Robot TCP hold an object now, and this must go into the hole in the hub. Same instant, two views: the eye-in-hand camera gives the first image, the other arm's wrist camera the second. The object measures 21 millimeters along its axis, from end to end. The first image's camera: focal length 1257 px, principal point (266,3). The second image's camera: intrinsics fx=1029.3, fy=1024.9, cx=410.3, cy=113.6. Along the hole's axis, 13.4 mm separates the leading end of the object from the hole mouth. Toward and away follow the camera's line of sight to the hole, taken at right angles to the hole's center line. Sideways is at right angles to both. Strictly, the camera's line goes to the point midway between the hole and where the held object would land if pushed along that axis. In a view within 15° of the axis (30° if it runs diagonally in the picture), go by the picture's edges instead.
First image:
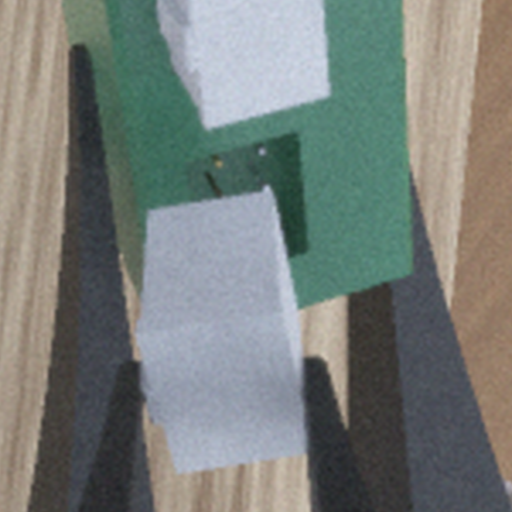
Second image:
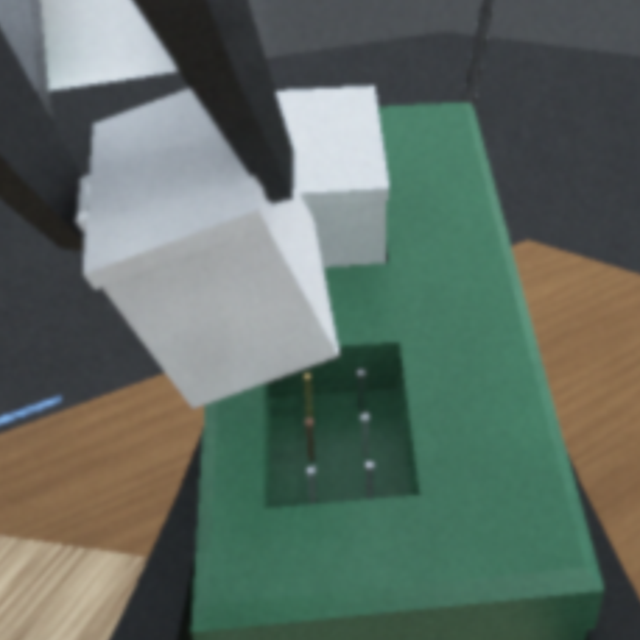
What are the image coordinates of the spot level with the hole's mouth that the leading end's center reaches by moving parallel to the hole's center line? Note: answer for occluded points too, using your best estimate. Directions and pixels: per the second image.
(267,394)
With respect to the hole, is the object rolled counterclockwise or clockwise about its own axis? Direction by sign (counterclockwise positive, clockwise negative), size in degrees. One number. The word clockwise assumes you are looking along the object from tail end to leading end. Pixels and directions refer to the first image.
5
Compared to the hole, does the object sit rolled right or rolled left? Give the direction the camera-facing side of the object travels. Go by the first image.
left
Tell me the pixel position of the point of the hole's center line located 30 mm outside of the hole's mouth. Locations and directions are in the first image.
(339,359)
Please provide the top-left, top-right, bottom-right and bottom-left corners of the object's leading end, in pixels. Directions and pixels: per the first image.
(148,208), (272,188), (298,311), (181,330)
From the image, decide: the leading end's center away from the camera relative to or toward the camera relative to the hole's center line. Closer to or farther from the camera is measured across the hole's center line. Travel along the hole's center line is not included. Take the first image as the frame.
toward
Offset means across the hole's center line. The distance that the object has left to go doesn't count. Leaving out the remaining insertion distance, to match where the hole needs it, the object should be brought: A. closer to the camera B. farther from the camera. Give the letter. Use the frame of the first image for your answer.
B
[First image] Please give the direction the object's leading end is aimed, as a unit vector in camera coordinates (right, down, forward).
[-0.04, -0.48, 0.88]
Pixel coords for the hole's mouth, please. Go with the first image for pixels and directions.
(249,209)
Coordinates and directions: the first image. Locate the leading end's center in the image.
(225,261)
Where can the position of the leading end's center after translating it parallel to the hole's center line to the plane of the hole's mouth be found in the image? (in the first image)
(192,200)
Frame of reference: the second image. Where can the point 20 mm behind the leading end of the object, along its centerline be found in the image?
(173,170)
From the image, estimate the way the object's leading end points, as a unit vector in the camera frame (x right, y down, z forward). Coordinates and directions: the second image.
[0.28, 0.73, 0.62]
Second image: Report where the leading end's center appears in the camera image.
(258,309)
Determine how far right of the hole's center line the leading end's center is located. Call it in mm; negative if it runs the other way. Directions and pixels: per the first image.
-5.8
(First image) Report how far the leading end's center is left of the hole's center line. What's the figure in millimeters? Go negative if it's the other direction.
5.8
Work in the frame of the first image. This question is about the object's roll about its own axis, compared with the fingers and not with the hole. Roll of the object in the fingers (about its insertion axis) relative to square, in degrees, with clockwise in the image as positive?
-10°
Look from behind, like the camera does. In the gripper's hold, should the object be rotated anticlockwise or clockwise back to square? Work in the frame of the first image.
It should be rotated clockwise by 10 degrees.
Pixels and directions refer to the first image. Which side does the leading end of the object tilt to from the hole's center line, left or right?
right
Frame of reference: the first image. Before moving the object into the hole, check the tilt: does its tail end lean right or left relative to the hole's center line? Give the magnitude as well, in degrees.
left, 17 deg
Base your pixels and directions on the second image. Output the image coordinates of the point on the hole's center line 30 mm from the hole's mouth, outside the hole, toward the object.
(329,208)
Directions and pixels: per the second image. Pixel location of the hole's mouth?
(337,418)
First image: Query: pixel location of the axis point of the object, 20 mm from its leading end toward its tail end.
(227,388)
